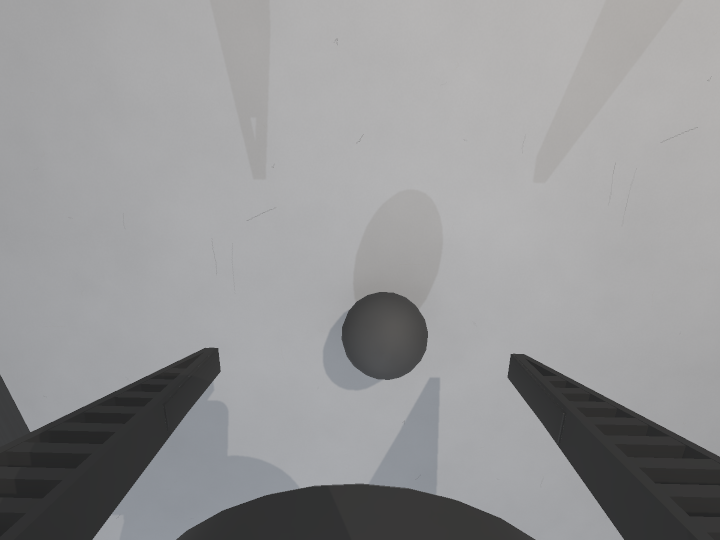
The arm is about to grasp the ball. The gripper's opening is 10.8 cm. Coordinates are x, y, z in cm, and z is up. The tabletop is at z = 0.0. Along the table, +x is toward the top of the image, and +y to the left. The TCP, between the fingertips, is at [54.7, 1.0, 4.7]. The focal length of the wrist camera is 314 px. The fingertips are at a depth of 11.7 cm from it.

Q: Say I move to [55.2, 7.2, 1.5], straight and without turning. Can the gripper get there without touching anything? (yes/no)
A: no
